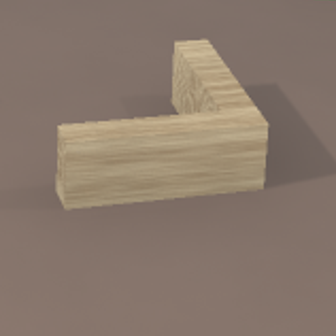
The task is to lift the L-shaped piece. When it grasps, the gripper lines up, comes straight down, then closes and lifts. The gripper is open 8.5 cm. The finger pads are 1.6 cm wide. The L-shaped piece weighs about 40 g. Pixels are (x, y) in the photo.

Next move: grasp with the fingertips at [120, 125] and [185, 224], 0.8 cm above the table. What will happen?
It's held firmly, and lifts cleanly.
